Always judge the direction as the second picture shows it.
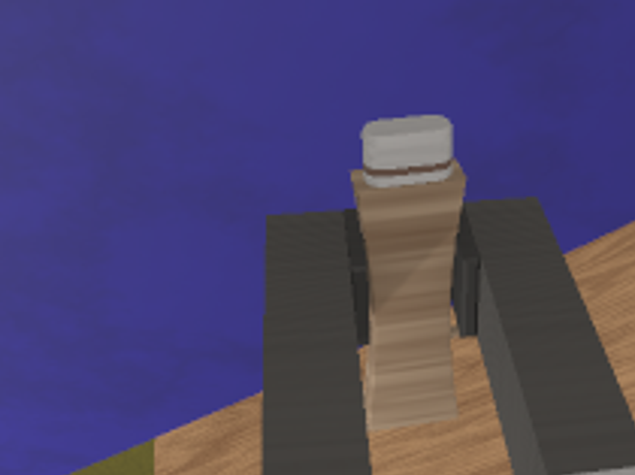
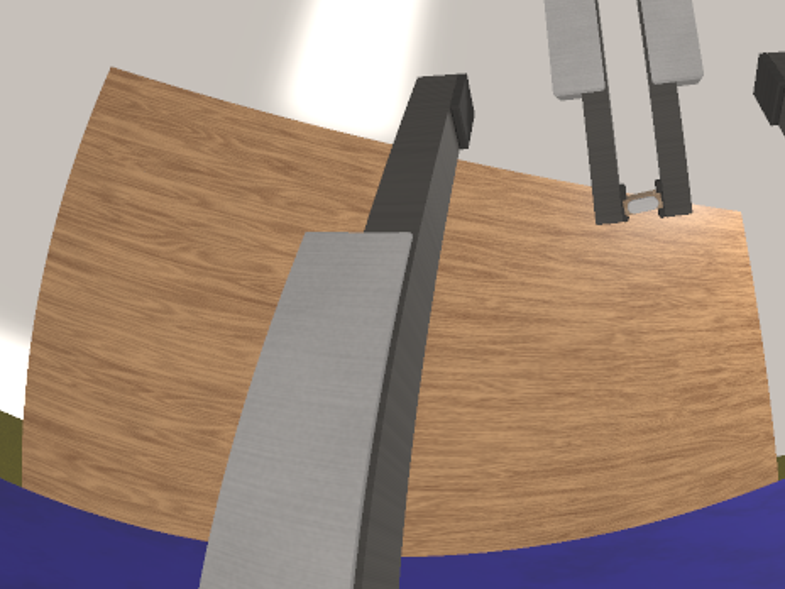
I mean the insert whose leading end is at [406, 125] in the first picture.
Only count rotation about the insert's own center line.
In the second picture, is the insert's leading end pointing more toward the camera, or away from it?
toward
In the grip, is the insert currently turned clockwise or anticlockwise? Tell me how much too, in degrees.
6° anticlockwise
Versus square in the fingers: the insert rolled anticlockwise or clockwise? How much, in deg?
6° anticlockwise
